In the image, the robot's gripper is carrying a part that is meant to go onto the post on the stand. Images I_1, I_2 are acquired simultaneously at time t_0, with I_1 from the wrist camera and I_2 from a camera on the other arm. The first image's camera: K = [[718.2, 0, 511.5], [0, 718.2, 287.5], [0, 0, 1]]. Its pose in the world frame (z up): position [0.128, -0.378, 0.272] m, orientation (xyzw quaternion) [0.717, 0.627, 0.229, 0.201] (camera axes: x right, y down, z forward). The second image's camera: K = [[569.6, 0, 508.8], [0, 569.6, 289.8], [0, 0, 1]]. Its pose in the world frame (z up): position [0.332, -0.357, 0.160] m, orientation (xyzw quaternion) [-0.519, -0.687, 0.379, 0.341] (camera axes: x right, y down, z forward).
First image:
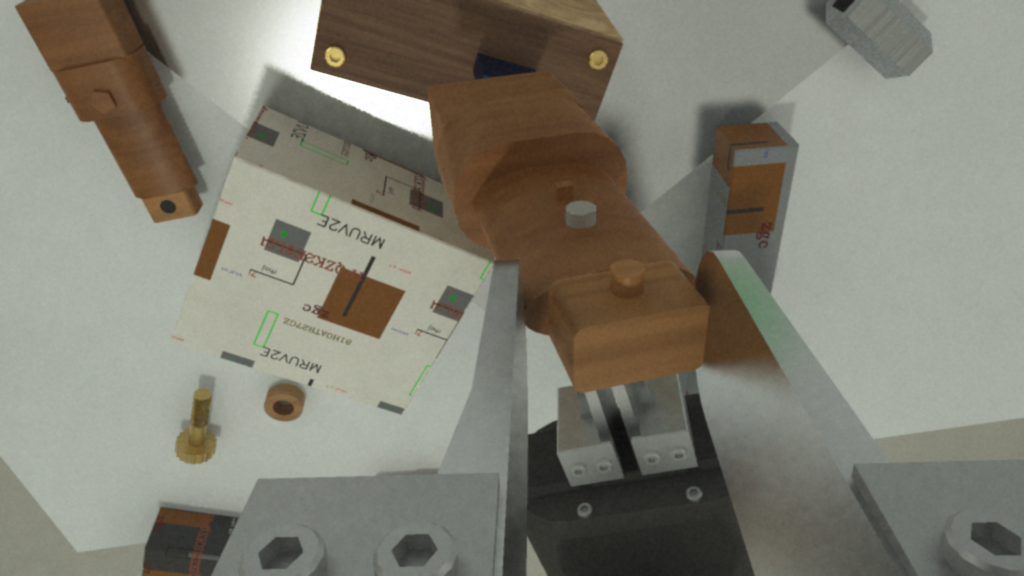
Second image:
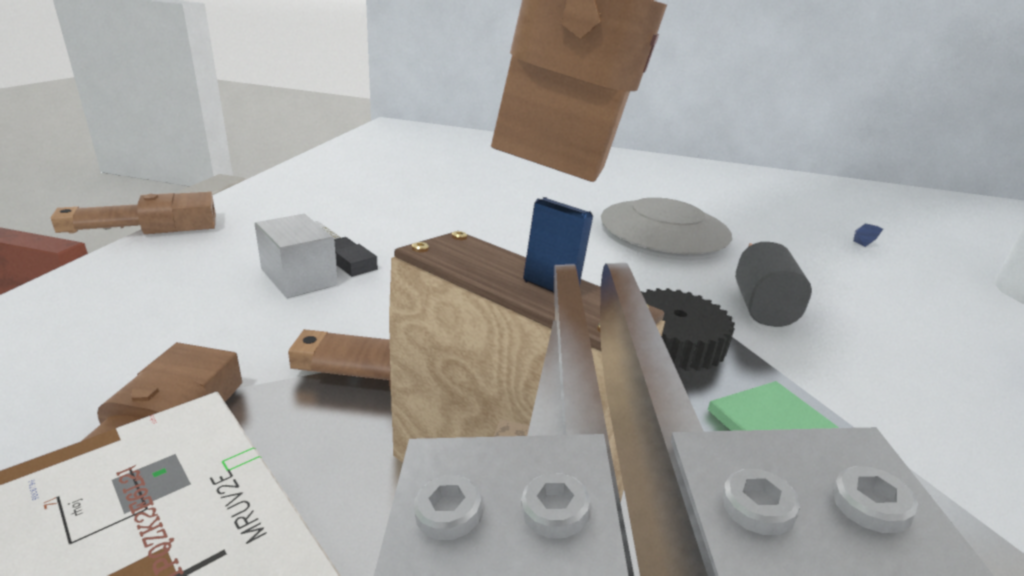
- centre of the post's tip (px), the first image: (513, 94)
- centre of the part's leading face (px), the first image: (492, 114)
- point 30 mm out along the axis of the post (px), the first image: (528, 136)
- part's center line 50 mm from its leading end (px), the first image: (559, 218)
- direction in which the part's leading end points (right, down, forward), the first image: [-0.24, -0.54, 0.81]
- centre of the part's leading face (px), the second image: (548, 157)
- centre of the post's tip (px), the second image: (564, 204)
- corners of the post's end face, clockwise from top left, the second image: (535, 198), (544, 196), (593, 211), (585, 214)
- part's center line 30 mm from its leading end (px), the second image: (584, 33)
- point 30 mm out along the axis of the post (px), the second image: (584, 85)
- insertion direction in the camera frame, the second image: [-0.12, 0.90, 0.42]
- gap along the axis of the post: 12 mm
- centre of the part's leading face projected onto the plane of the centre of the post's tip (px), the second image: (542, 201)
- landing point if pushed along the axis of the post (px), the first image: (488, 99)
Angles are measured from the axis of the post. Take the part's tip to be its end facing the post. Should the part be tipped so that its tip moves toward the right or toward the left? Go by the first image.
Its tip should move toward the right.
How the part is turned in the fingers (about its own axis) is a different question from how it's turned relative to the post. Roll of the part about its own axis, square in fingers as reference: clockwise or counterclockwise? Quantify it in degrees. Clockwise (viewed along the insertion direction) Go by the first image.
clockwise, 1°
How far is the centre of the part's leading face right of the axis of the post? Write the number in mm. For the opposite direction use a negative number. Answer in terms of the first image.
-6
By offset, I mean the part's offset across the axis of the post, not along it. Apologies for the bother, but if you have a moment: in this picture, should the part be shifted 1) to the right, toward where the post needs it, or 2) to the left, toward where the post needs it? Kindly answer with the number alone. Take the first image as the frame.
1
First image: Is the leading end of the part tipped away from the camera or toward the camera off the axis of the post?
toward
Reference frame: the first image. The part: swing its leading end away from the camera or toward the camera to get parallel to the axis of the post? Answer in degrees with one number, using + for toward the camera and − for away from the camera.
-5
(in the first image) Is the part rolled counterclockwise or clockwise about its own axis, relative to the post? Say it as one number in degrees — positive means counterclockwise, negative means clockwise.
21
